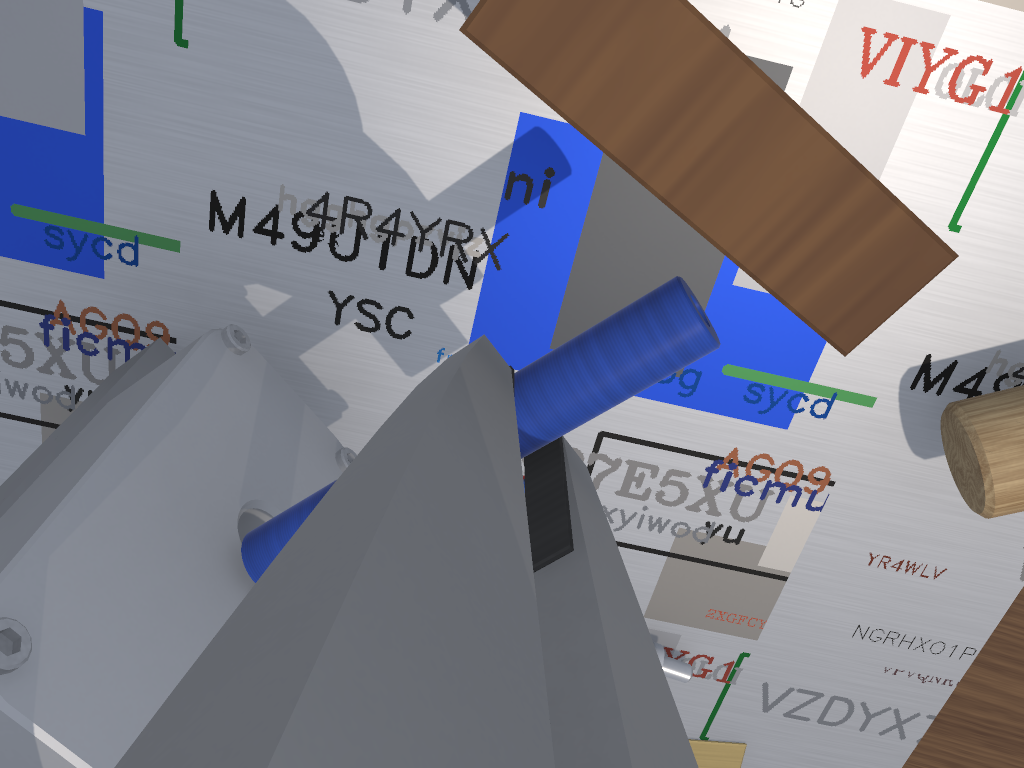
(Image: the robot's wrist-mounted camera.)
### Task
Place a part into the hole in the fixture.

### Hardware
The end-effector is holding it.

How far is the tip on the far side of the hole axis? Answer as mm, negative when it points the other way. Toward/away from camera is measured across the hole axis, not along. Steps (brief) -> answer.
Tip at (267, 561), hole at (270, 538)
Gap along the axis ≈ 3.0 mm
Pushed straight in, it lands at (255, 568)
Its miss has a component of 28.0 px toward the camera
Scale that way ≈ 3.49 px/mm
Offset = 28.0 / 3.49 = 8.0 mm
So: -8.0
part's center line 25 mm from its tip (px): (376, 498)
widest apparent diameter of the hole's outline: 72 px
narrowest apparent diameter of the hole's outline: 45 px
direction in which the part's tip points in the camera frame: [-0.82, 0.49, 0.31]
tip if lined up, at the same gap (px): (281, 531)
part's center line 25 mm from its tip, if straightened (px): (376, 498)
